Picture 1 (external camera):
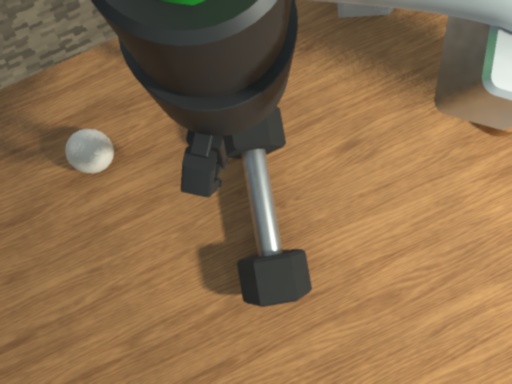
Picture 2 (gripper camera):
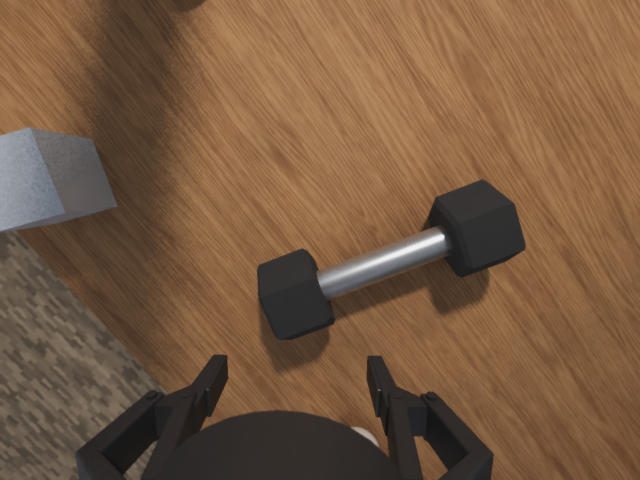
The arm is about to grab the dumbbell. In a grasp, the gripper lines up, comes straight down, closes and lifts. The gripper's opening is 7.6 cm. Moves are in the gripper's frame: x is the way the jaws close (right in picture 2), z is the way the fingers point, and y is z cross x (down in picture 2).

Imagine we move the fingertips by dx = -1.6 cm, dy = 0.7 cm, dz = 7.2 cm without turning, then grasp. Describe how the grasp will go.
A finger hits the dumbbell on the way in.

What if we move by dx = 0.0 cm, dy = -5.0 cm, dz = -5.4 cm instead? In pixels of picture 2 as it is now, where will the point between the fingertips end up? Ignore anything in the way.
(287, 326)

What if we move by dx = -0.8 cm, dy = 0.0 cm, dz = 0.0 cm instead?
(283, 366)
